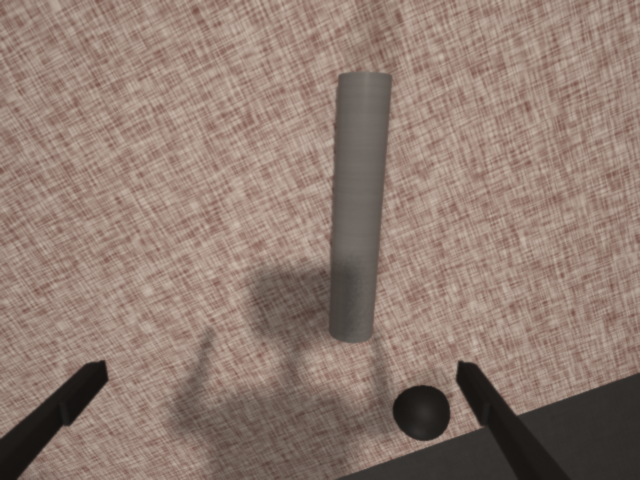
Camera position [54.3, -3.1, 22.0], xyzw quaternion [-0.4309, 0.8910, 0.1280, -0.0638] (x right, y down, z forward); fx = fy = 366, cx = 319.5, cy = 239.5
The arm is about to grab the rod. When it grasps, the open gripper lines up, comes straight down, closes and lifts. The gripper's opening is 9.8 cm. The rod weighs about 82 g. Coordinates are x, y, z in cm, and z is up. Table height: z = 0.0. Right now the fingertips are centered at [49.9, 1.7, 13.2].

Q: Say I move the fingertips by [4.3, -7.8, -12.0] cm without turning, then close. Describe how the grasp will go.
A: It's held firmly, and lifts cleanly.
